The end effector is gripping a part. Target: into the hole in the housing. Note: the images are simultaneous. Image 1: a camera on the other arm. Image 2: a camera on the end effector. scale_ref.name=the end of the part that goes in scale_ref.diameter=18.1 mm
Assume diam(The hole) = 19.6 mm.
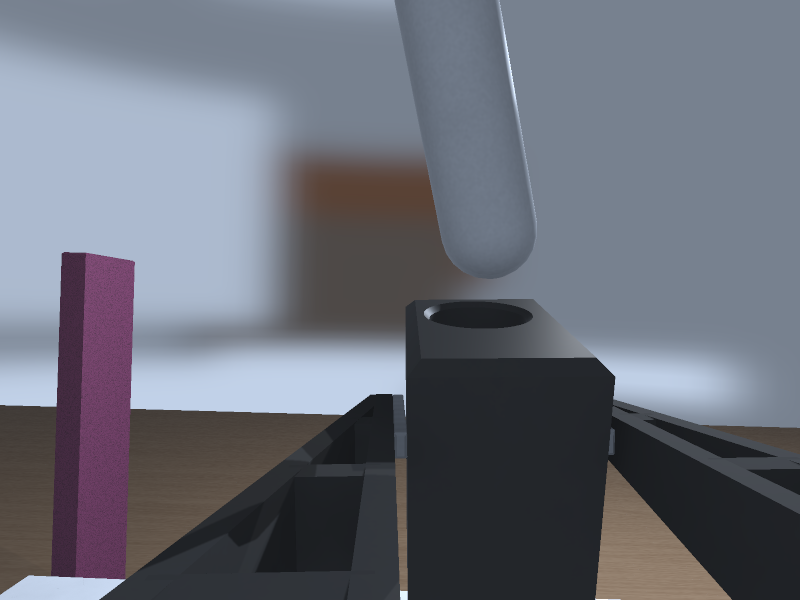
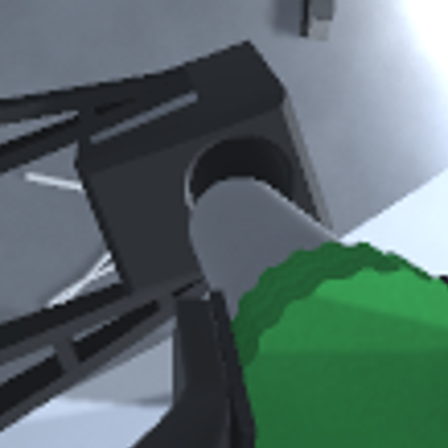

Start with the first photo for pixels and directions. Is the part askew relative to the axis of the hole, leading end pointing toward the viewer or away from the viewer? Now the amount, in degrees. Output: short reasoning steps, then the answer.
If it were straight, the part would be seen about 80° from end-on
It's seen about 82° from end-on
Its back end leans 82 - 80 = 2° away from the viewer, so its leading end points toward the viewer
=> Toward, 2°
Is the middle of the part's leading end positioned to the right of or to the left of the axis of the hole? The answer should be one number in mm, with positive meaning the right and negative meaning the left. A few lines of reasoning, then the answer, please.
Leading end at [496, 276], hole at [477, 313]
Gap along the axis ≈ 8.1 mm
Pushed straight in, it lands at [495, 317]
Its miss has a component of 18.0 px to the right
Scale that way ≈ 5.08 px/mm
Offset = 18.0 / 5.08 = 3.5 mm
=> 3.5
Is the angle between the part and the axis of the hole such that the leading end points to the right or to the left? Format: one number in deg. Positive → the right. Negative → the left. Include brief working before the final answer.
Leading end at [496, 276]
30 mm back along its center line: [467, 118]
If it were straight, that would be at [502, 112]
The difference has a component of 34.6 px to the left
At about 5.56 px/mm, that's 34.6 / 5.56 = 6.2 mm
Its back end leans asin(6.2 / 30) = 12° that way, so its leading end points to the right
=> 12
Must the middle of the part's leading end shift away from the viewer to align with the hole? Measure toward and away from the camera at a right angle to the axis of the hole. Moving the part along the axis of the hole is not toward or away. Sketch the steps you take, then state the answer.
The first photo: leading end at [496, 276], hole at [477, 313]
The second photo: leading end at [233, 219], hole at [239, 185]
Let g be the gap along the axis, d the offset away from the first photo's camera, and s the offset to the right in the first photo
s ≈ 3.5 mm
In the first photo it looks 7.2 mm out along the axis: 0.97 g + 0.25 d = 7.2
In the second photo it looks -3.2 mm across the axis (right is positive): 0.99 d - 0.17 s = -3.2
Solving: g = 8.1 mm, d = -2.6 mm
=> Yes
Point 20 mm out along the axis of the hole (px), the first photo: [480, 213]
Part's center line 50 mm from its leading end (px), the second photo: [276, 273]
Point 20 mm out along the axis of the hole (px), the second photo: [253, 222]
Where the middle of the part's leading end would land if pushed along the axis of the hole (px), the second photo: [229, 204]
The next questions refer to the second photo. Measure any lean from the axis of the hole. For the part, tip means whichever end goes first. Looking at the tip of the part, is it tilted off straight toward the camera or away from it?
Away
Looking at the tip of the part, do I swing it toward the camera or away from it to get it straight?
Toward
